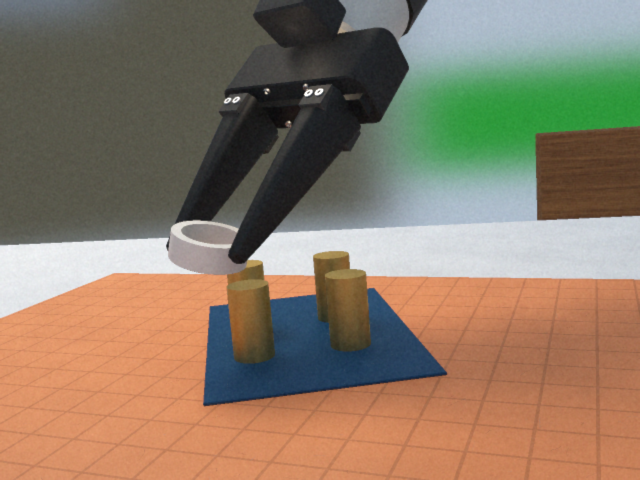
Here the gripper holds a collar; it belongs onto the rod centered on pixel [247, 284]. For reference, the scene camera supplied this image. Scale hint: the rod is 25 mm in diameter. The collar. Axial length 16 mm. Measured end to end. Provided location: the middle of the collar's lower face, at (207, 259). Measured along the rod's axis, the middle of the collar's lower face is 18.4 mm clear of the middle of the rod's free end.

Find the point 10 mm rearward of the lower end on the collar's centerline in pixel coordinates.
(209, 243)

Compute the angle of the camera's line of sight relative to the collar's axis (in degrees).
69.3

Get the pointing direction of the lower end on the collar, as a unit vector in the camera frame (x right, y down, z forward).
[-0.18, 0.94, 0.30]

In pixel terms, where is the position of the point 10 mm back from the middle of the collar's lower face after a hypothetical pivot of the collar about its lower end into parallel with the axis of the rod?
(205, 242)

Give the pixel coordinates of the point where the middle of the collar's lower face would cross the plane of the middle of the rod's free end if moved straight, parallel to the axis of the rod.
(211, 290)

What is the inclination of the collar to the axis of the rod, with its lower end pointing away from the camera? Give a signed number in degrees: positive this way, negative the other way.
9.5

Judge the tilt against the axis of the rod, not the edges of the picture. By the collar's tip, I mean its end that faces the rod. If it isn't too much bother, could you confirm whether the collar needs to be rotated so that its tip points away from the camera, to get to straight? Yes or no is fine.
No

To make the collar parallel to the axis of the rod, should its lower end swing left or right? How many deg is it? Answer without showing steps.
13.7° right

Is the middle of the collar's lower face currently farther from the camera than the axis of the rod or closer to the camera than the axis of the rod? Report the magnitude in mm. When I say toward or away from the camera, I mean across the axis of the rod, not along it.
Unclear from this view: somewhere between 9 mm closer and 2 mm farther. I'd look again from closer, or from another side.
